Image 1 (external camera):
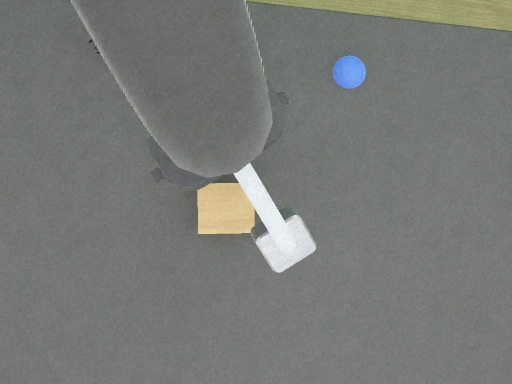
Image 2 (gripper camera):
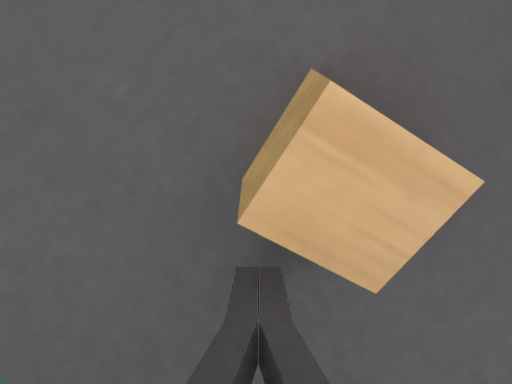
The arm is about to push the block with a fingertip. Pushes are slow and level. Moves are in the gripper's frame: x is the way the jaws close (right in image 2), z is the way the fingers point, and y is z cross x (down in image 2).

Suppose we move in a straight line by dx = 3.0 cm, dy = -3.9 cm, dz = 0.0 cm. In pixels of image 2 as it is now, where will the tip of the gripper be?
(347, 198)

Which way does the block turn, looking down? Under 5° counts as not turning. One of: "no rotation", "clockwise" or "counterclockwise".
counterclockwise
